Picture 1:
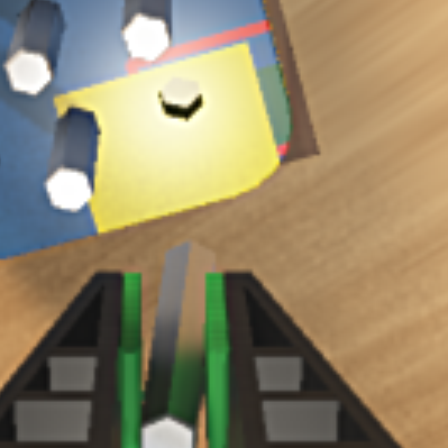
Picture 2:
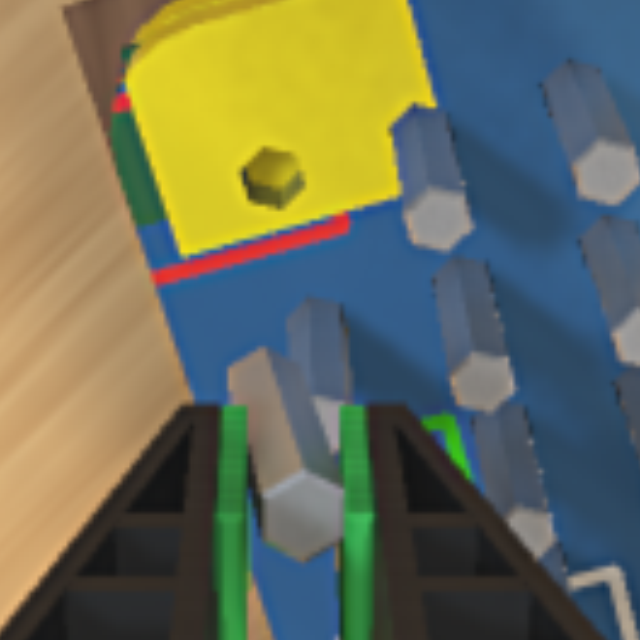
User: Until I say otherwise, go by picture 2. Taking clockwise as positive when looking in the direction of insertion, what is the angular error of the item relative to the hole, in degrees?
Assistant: 16°

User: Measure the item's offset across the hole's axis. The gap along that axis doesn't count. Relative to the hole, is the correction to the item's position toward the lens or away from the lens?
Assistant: Away from the lens

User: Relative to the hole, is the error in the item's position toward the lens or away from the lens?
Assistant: Toward the lens

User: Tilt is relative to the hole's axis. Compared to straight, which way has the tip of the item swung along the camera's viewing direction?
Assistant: Away from the camera

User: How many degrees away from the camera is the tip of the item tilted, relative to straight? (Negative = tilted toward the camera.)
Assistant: 8°

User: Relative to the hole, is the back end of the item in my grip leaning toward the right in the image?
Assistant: Yes
